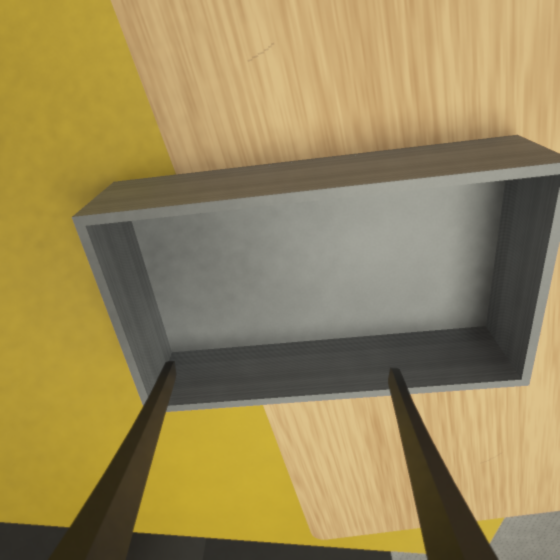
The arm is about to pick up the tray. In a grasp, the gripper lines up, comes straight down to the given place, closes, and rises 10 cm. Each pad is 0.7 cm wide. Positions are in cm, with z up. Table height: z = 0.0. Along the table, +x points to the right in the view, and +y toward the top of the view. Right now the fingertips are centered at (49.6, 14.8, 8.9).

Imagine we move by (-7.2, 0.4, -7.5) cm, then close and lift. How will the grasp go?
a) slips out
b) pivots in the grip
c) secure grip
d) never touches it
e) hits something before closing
c

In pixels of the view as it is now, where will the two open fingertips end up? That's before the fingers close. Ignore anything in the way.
(59, 253) and (205, 257)

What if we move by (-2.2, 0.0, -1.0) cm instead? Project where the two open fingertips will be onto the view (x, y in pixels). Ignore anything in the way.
(118, 347) and (318, 352)

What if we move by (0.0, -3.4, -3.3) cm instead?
(202, 378) and (364, 382)

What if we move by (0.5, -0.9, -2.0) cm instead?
(203, 350) and (388, 356)

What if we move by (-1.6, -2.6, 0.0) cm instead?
(139, 423) and (334, 429)

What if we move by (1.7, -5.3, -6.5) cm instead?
(249, 363) and (384, 367)

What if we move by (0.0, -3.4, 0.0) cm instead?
(186, 439) and (377, 445)
